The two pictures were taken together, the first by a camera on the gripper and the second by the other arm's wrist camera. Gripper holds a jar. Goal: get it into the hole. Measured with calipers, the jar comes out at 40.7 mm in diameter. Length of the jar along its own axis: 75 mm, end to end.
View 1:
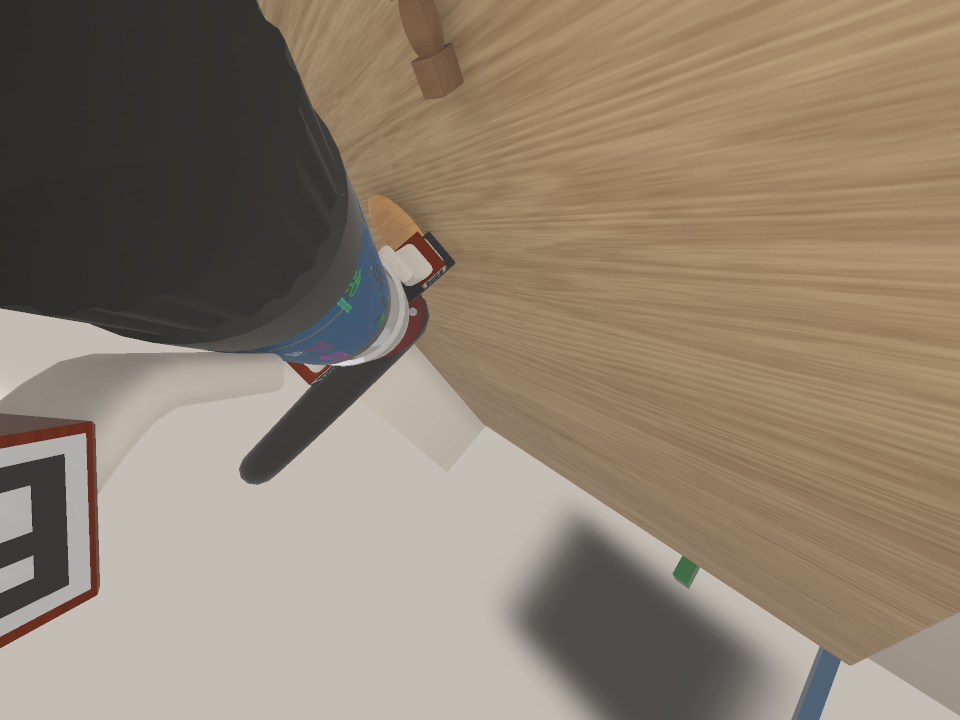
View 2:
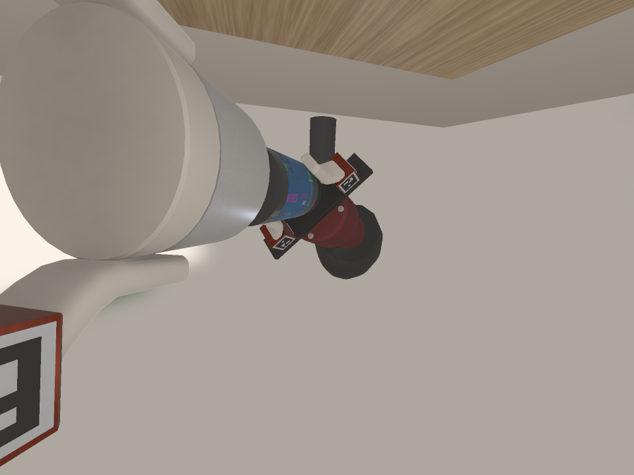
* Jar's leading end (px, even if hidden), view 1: x=324, y=300
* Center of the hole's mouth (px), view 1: x=341, y=303
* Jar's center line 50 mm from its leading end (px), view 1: x=232, y=227
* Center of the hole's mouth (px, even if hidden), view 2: x=203, y=172
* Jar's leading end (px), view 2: x=240, y=184
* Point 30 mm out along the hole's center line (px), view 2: x=248, y=184
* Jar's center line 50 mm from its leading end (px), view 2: x=285, y=188
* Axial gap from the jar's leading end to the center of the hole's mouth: 28.0 mm
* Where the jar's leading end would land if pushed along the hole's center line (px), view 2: x=197, y=173
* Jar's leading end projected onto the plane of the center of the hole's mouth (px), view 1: x=345, y=309
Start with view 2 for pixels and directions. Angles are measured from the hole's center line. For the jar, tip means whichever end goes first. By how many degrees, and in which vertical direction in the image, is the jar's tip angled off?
5° down
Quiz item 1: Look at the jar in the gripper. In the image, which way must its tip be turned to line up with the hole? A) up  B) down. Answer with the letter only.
A
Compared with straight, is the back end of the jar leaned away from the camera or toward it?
Toward the camera
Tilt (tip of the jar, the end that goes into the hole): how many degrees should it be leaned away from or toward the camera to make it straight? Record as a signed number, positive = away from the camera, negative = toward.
-3°
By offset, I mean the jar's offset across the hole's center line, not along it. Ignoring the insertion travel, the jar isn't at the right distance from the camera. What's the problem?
It's too far from the camera.
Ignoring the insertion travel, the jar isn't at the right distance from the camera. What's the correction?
Bring it closer to the camera.
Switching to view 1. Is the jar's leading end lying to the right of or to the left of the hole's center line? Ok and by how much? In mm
Right, 1.6 mm
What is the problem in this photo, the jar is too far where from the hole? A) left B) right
B
